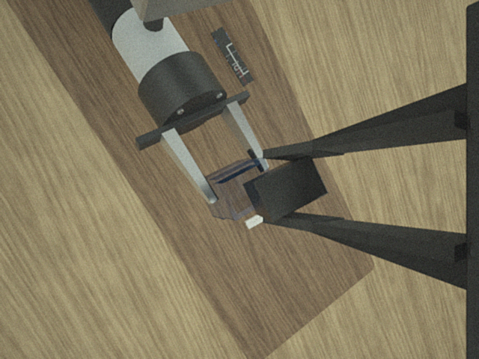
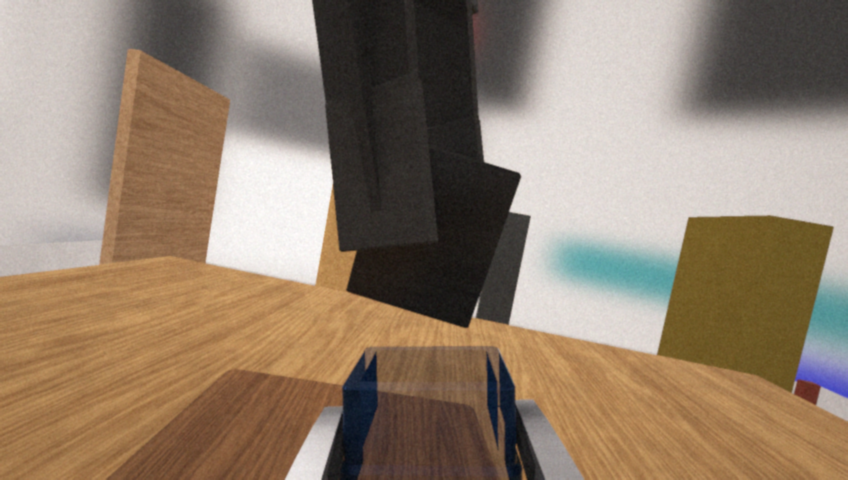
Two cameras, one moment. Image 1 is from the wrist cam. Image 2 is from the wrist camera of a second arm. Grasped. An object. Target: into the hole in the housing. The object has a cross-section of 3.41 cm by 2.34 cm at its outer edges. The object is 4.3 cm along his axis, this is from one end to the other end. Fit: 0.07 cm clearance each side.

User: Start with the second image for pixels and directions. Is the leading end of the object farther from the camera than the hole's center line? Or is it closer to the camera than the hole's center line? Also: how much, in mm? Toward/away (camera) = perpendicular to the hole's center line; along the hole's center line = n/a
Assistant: farther, 3.1 mm
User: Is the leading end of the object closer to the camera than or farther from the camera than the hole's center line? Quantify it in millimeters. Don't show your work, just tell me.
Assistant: farther, 3.1 mm
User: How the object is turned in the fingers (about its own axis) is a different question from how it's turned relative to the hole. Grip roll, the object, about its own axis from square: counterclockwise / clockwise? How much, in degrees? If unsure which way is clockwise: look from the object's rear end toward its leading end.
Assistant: counterclockwise, 26°
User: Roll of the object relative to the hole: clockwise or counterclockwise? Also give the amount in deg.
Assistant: 0°
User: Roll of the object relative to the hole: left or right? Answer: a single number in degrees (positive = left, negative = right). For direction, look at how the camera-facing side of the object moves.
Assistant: 0
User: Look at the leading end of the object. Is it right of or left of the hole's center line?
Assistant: left
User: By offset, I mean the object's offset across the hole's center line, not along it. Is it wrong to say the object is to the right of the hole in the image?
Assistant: Yes
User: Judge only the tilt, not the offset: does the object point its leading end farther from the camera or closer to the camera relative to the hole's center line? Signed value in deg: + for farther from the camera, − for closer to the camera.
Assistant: 11
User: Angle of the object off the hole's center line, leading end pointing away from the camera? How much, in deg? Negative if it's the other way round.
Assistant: 11
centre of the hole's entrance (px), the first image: [249, 188]
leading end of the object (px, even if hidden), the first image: [271, 188]
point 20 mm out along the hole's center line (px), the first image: [264, 188]
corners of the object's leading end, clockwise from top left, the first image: [243, 184], [285, 163], [298, 192], [257, 213]
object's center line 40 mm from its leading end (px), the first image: [290, 187]
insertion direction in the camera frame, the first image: [-0.46, 0.00, 0.89]
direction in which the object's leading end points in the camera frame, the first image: [-0.12, 0.02, 0.99]
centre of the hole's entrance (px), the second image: [429, 364]
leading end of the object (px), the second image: [410, 295]
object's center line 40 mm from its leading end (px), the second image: [451, 164]
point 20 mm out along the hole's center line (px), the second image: [428, 295]
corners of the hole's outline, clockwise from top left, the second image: [376, 350], [486, 349], [497, 381], [359, 381]
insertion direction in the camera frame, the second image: [0.02, 1.00, 0.04]
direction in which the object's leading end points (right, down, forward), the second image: [-0.28, 0.93, 0.22]
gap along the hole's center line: 19.5 mm
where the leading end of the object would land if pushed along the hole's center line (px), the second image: [412, 360]
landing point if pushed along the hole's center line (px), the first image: [256, 188]
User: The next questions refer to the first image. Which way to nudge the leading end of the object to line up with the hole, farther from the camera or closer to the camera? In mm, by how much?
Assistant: closer, 6.0 mm
